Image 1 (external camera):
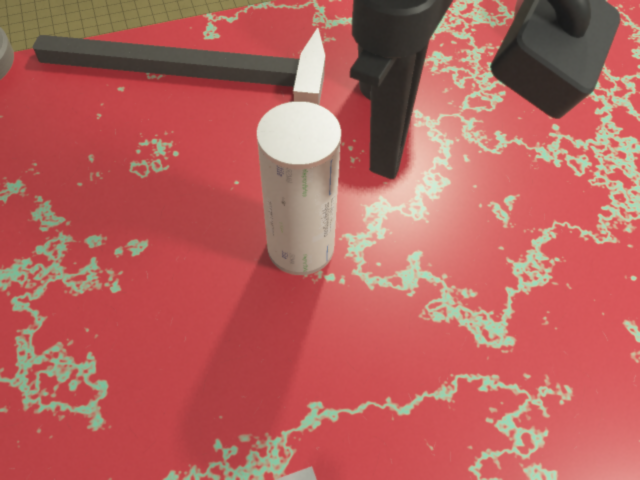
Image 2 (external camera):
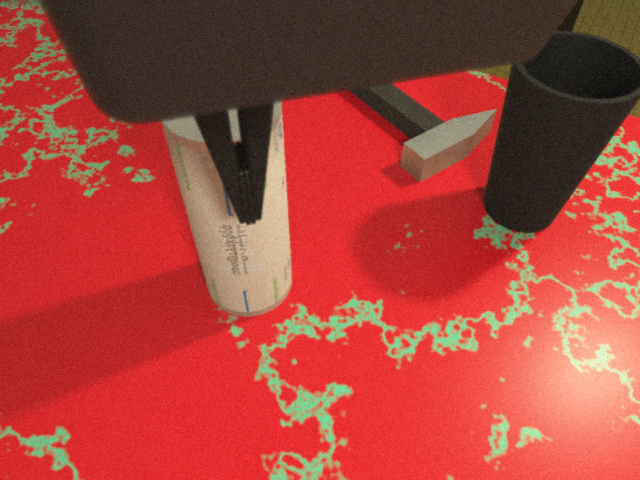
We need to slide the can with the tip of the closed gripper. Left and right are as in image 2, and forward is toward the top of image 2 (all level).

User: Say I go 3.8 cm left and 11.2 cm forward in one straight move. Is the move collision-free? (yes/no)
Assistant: no
